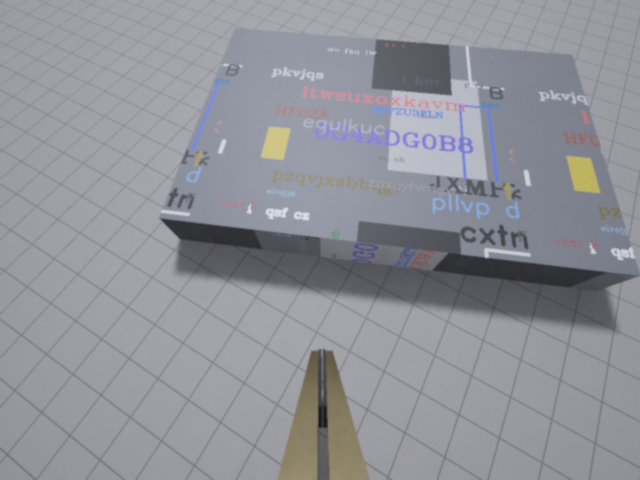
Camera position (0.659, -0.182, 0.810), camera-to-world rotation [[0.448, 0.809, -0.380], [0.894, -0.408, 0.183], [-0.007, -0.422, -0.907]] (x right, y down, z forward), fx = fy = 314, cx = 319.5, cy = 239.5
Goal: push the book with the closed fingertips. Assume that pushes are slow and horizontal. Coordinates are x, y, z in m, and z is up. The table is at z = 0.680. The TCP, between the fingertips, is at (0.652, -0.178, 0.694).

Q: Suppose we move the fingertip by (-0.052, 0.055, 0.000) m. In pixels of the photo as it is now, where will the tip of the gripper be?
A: (380, 186)

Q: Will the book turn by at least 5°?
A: No

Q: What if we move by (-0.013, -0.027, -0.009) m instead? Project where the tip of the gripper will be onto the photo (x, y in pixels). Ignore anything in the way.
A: (241, 361)

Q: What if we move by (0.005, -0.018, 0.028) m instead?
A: (266, 404)
